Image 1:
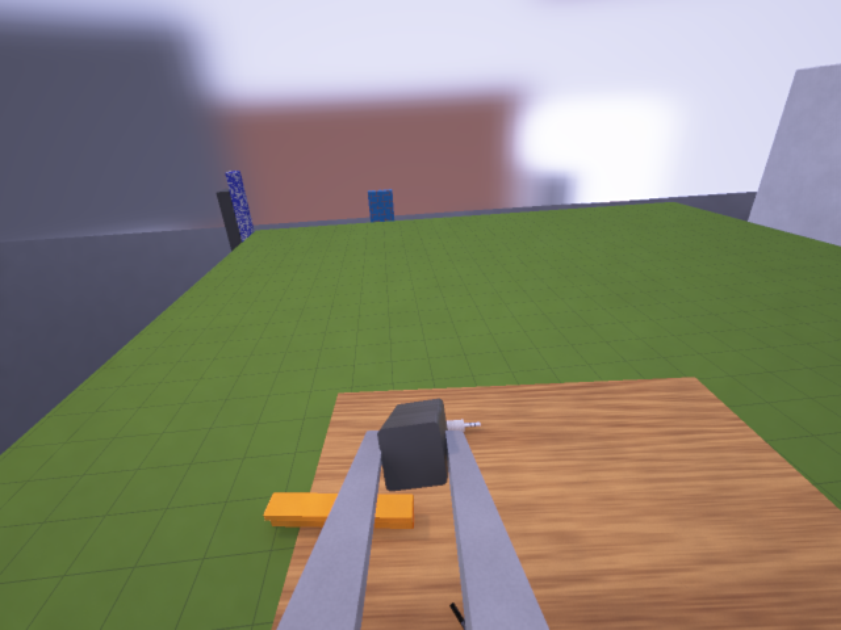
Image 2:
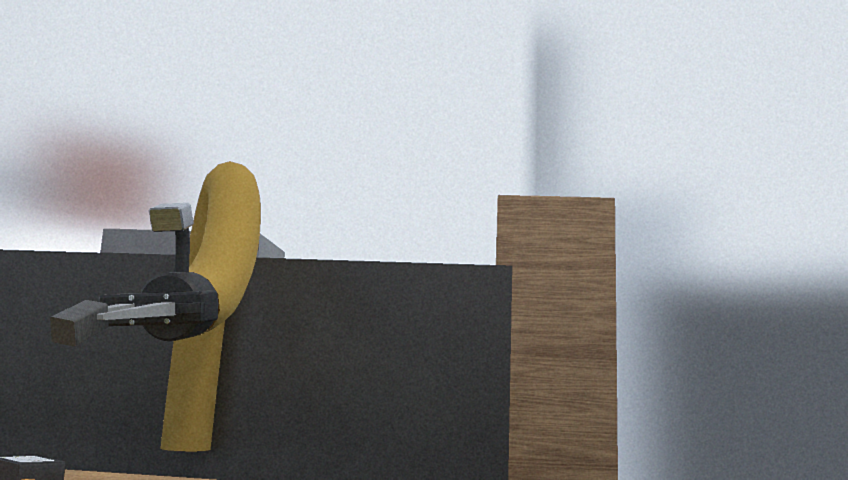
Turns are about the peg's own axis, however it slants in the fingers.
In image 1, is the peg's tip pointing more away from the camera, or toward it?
away

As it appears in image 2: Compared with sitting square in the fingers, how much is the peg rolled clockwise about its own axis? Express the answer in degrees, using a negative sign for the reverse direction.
9.7

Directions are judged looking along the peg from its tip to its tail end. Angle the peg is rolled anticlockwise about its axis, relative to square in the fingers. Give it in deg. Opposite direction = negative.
-9.7
